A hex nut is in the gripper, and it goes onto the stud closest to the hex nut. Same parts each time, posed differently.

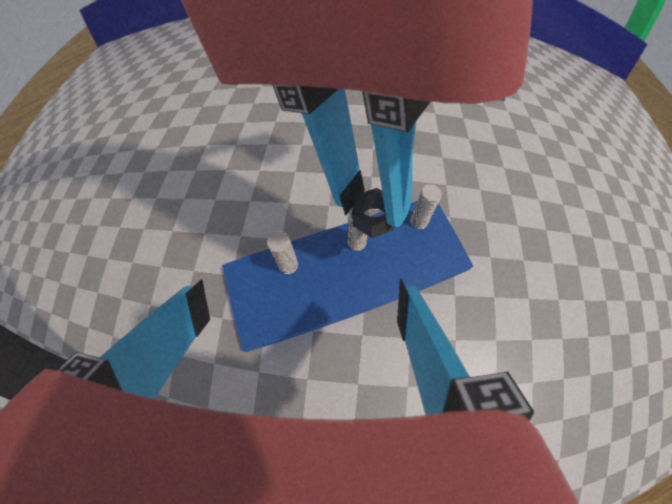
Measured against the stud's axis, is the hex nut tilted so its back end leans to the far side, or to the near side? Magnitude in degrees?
5° to the far side

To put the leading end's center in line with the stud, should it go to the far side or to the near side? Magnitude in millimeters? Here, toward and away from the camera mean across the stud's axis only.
10.2 mm to the far side
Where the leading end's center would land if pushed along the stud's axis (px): (372, 229)

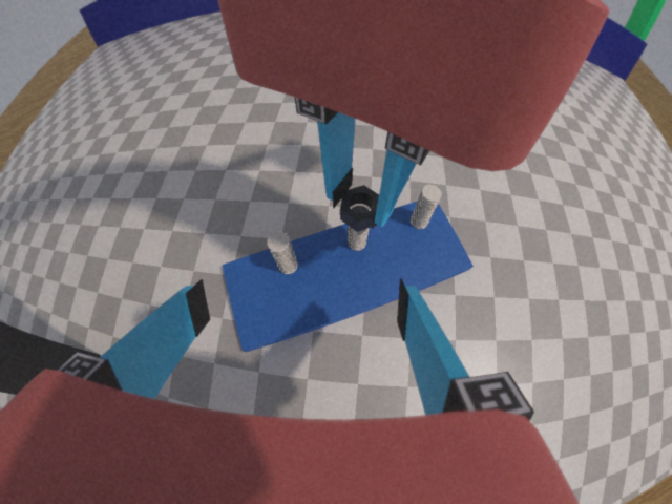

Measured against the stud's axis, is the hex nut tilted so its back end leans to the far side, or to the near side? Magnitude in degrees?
0°

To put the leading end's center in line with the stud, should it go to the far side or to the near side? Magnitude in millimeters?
0.1 mm to the far side
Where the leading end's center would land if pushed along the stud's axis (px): (360, 214)

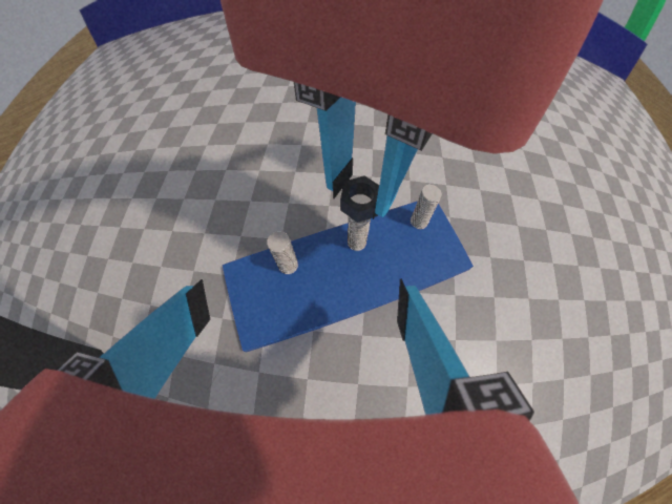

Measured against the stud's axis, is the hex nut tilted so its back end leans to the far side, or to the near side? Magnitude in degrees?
0°

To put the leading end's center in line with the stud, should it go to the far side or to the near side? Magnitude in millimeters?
4.2 mm to the near side
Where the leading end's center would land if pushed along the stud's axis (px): (360, 209)

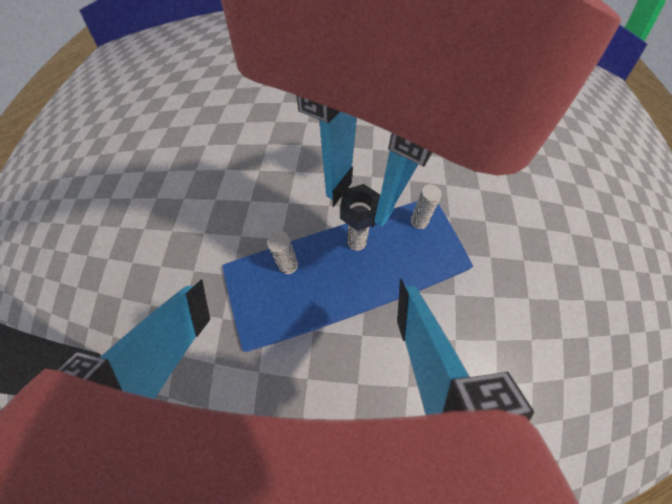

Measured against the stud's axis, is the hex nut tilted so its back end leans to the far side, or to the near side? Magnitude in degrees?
0°

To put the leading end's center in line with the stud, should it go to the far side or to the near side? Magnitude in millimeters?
0.1 mm to the far side
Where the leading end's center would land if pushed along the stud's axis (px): (359, 214)

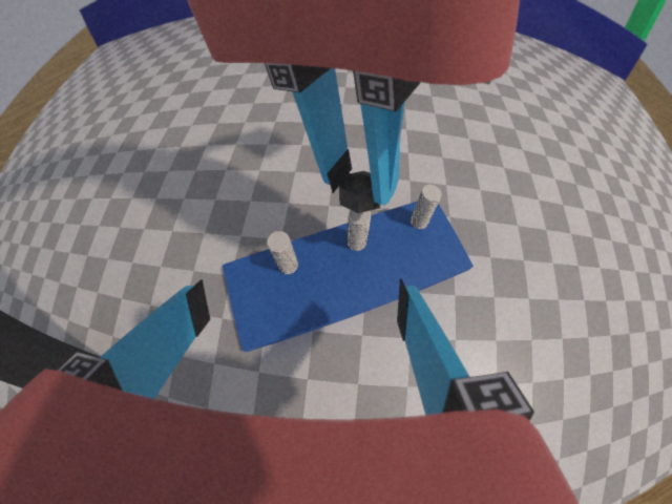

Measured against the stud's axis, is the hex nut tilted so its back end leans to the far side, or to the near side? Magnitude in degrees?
20° to the far side

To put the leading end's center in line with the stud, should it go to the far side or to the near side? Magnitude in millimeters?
0.1 mm to the far side
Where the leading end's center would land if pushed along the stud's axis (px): (359, 214)

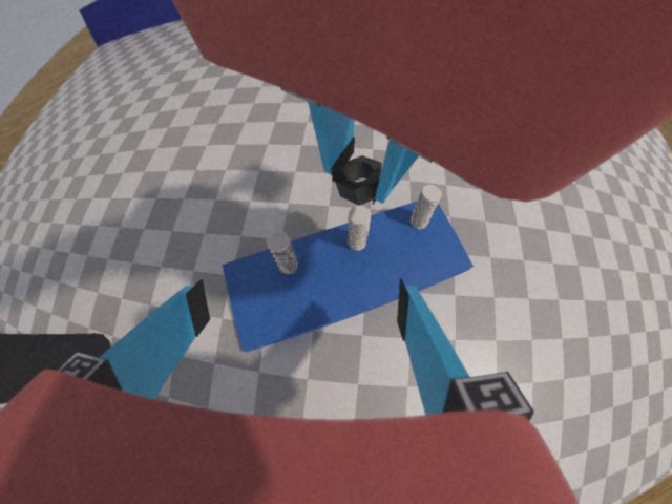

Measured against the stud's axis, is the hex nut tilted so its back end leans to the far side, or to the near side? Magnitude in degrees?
7° to the far side

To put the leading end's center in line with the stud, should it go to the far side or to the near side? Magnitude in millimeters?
0.3 mm to the near side
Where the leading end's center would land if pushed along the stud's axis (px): (359, 214)

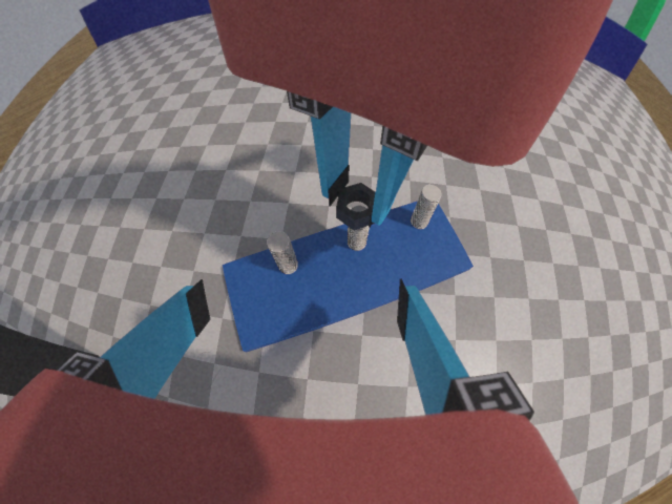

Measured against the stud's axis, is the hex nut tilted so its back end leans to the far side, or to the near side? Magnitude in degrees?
0°

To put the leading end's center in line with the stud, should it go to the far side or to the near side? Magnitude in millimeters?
2.0 mm to the far side
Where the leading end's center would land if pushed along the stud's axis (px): (356, 216)

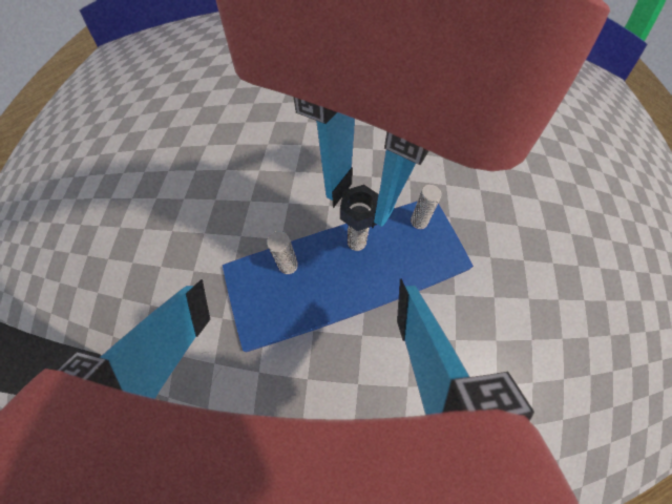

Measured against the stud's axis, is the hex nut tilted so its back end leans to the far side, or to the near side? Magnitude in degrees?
0°

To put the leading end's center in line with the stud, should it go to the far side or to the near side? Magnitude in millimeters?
0.0 mm
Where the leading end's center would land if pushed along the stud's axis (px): (359, 214)
